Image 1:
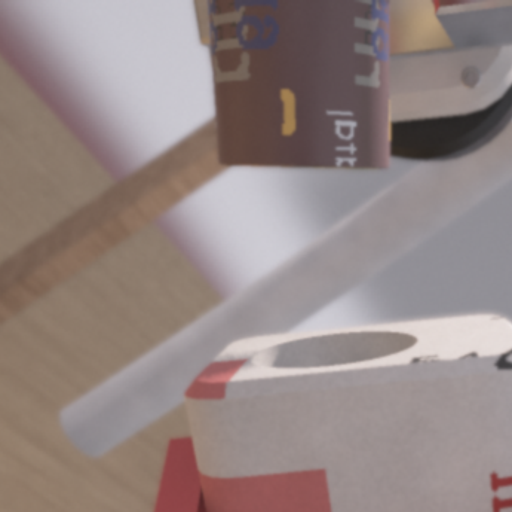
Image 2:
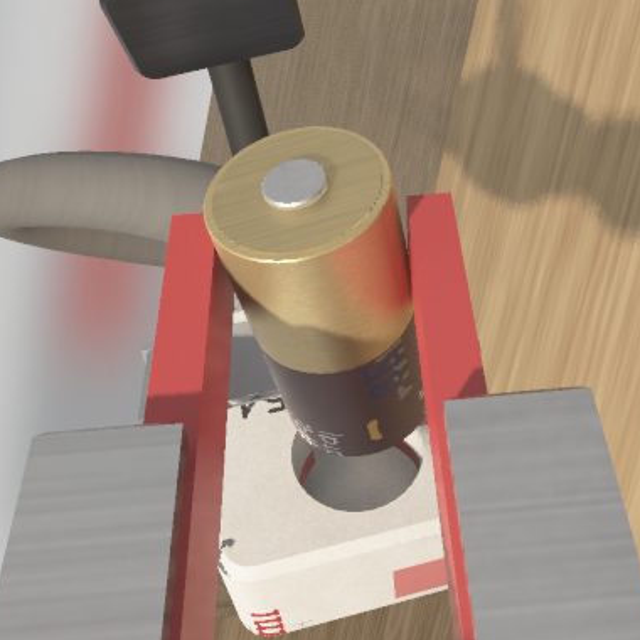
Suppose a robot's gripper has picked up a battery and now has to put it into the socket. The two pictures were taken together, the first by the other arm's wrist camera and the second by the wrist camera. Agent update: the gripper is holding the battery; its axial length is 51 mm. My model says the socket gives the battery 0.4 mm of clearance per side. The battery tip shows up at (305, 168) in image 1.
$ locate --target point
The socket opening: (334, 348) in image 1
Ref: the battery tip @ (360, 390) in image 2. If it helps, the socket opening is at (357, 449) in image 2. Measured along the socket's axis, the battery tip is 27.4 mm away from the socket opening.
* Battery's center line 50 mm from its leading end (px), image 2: (296, 187)
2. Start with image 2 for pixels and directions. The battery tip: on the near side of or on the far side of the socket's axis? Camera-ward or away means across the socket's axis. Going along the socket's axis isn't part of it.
Near side
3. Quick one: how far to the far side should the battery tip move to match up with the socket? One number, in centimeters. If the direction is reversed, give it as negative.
0.45
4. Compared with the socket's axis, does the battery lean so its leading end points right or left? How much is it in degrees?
Right, 6 degrees
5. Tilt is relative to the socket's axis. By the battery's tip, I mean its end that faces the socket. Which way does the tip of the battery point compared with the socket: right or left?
Right
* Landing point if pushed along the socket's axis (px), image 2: (369, 467)
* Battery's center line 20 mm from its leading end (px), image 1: (300, 23)
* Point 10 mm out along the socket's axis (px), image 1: (326, 284)
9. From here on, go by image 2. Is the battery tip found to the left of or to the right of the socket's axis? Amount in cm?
Right, 0.19 cm
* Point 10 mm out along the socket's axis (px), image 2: (353, 422)
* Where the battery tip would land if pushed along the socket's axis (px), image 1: (328, 343)
